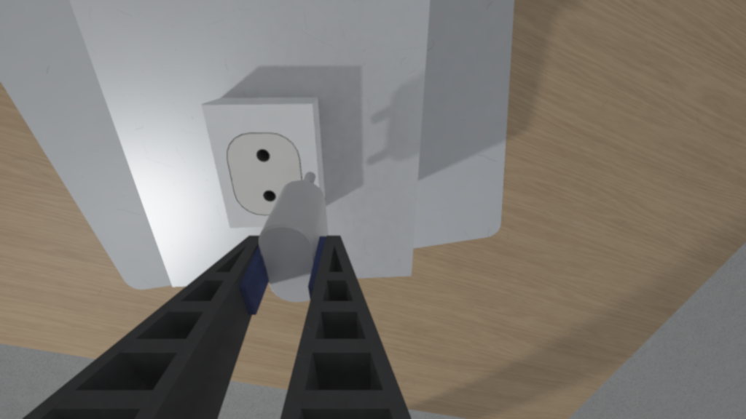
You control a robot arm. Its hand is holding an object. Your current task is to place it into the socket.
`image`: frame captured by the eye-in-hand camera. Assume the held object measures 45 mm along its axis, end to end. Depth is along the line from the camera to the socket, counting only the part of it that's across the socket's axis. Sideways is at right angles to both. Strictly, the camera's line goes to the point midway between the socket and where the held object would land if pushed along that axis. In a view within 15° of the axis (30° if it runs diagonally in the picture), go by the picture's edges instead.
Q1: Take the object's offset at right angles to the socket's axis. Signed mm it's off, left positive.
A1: -21.4 mm
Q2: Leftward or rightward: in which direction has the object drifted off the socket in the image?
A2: Rightward
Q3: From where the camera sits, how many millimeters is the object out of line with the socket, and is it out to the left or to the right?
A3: 21.4 mm, to the right
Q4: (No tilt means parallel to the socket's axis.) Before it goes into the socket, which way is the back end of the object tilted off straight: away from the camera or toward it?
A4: The back end is tilted 9° away from the camera.
